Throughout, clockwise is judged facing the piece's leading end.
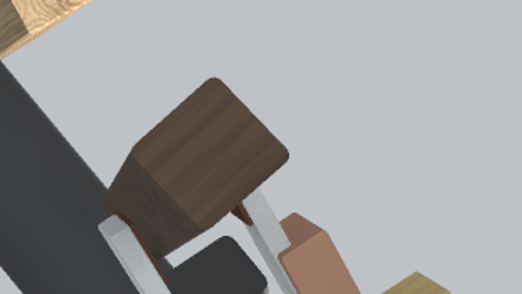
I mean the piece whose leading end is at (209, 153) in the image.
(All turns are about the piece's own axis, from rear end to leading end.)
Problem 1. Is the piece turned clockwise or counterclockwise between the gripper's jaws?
counterclockwise
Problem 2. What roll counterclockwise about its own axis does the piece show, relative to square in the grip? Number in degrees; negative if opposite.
7
